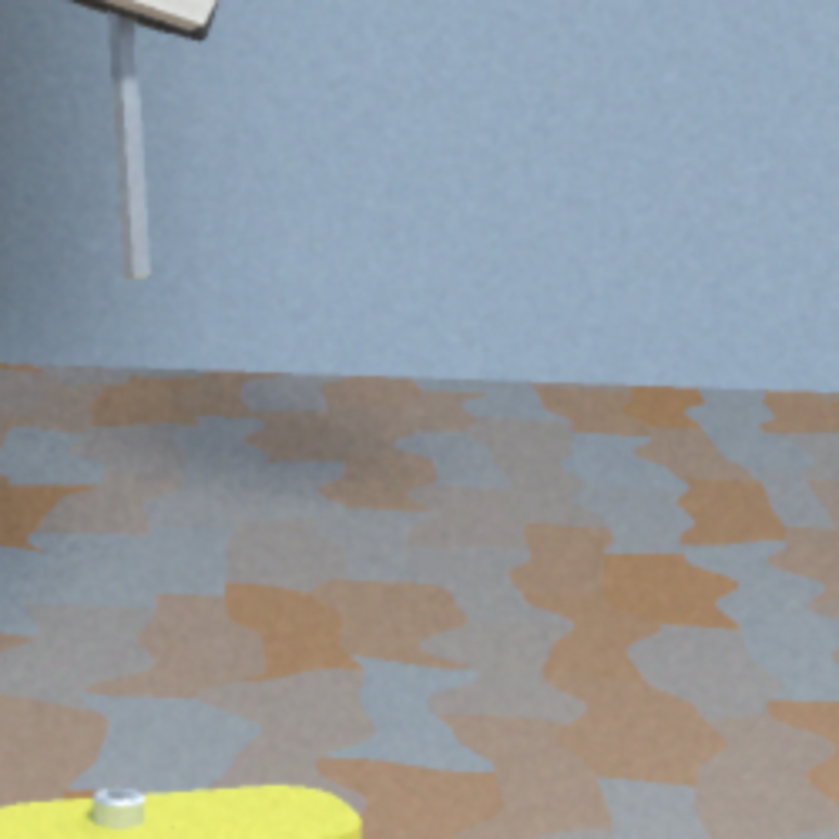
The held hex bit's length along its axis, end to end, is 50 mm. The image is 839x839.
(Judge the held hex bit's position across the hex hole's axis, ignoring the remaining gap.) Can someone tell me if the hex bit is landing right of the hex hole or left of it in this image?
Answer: It's landing right of it.

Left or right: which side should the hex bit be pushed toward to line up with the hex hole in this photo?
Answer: left

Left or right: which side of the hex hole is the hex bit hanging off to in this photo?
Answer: right

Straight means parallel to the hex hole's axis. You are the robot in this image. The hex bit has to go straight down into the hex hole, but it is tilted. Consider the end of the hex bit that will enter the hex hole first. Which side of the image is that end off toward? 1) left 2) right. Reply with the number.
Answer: 2

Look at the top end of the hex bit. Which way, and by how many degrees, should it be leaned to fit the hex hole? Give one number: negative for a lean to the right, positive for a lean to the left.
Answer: -5°

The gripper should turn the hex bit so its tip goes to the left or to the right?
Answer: So the tip goes to the left.
